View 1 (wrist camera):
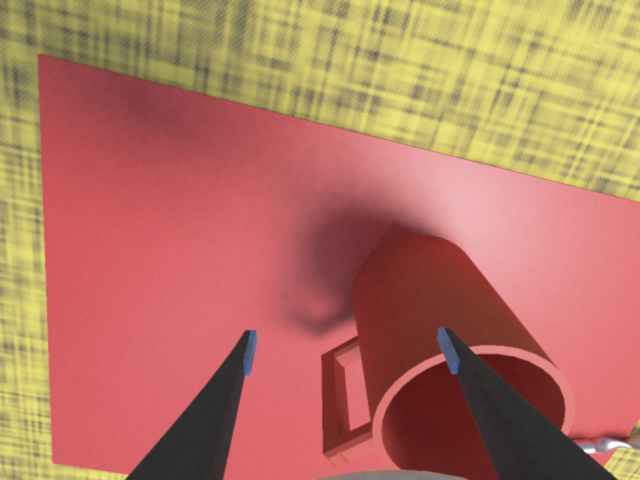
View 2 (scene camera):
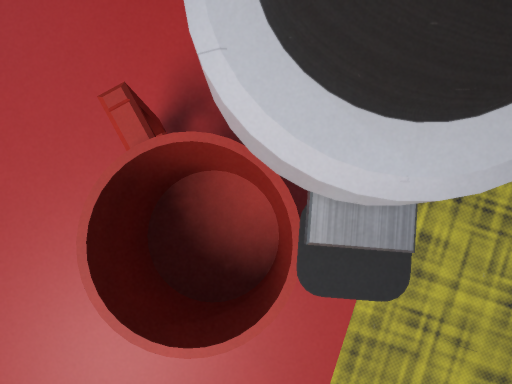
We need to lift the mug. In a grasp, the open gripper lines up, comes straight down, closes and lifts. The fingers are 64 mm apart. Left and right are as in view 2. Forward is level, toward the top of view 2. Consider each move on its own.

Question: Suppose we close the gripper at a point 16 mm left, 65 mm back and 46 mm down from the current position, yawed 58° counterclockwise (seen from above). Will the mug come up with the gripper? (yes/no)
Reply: yes

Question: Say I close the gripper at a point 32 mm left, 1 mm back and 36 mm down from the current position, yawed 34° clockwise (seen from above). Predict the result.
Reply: It's held firmly, and lifts cleanly.

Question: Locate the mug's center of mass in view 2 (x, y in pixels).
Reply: (199, 226)

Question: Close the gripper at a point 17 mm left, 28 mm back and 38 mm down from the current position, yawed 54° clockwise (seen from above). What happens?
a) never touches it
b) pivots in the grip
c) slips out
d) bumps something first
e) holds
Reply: e

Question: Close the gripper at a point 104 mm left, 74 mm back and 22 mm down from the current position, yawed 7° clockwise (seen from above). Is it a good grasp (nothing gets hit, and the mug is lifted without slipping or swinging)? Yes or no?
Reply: No

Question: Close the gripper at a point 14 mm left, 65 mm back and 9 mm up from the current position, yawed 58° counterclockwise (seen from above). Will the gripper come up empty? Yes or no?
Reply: Yes

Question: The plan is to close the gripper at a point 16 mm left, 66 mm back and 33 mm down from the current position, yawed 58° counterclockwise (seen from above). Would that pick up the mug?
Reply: Yes

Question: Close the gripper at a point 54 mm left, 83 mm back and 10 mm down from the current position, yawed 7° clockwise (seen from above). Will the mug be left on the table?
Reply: No

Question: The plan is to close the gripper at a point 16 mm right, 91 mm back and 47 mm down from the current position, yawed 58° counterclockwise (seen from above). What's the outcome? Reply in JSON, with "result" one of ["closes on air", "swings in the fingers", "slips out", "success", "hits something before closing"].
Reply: {"result": "hits something before closing"}

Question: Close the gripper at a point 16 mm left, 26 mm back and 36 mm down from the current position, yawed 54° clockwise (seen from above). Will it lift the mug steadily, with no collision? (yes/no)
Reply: yes

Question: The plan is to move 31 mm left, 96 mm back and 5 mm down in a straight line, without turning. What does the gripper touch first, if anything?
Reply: The mug
